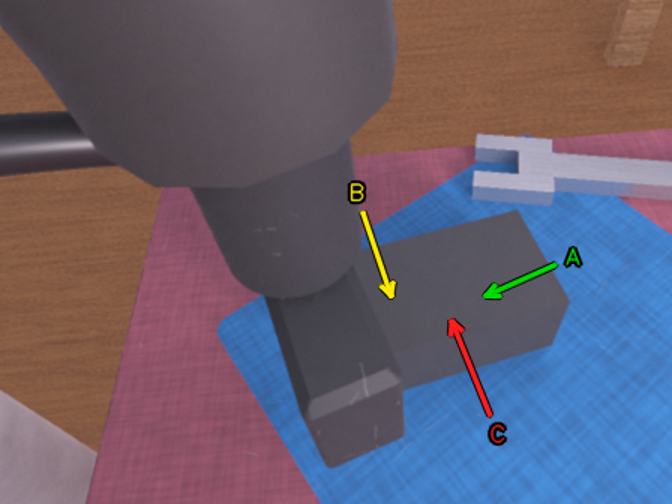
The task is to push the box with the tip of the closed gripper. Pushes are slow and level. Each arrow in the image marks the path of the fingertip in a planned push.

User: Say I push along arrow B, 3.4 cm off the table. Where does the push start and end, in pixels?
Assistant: From [362, 212] to [391, 296]

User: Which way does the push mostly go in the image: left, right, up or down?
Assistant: down

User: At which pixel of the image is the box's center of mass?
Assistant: [448, 301]

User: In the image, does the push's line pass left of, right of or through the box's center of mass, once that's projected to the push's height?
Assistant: Left of it

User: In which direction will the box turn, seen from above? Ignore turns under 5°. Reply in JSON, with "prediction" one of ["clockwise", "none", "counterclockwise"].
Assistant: {"prediction": "counterclockwise"}
